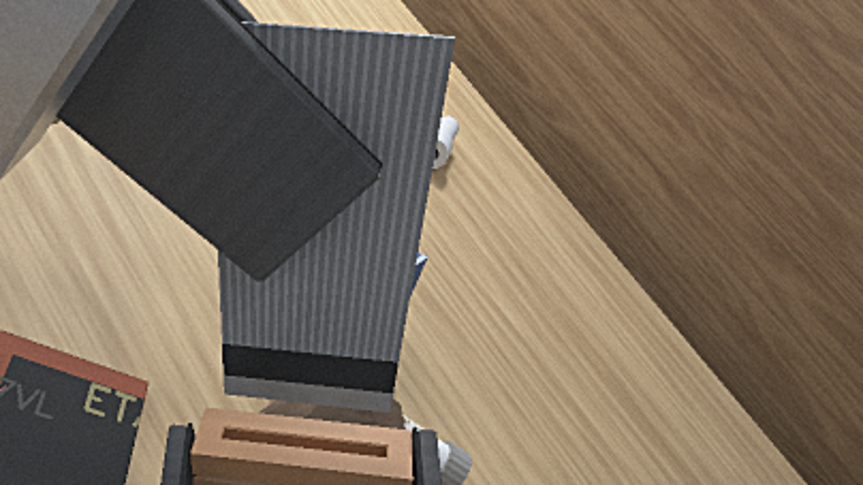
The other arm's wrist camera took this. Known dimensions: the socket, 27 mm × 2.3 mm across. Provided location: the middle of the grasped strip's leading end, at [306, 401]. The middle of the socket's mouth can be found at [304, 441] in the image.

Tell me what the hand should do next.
It's lined up and straight, so slide it straight in.
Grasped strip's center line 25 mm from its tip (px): [315, 263]
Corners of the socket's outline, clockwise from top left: [224, 427], [387, 445], [386, 456], [221, 437]
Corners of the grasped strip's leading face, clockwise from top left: [225, 389], [389, 407], [389, 412], [224, 394]
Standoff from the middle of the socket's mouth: 9.2 mm
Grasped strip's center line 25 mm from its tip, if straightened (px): [315, 263]
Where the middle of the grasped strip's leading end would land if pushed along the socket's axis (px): [304, 441]
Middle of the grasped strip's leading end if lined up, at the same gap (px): [306, 401]
